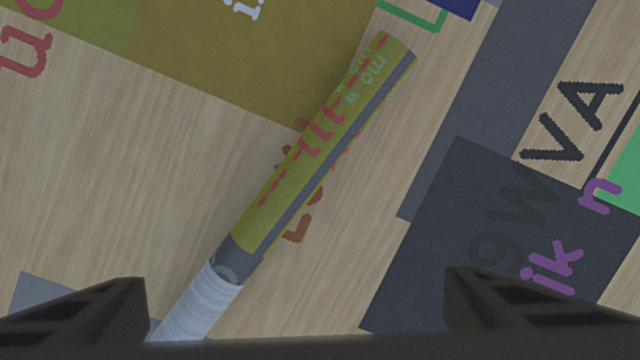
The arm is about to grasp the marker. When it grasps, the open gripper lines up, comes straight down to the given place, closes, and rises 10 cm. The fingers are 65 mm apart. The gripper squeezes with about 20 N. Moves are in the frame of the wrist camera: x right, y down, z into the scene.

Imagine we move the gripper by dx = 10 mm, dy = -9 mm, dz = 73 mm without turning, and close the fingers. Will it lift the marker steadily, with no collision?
No.

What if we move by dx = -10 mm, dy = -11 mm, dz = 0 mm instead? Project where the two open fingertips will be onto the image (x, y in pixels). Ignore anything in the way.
[103, 253] and [399, 244]

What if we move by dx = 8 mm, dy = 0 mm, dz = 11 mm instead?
[195, 291] and [463, 282]
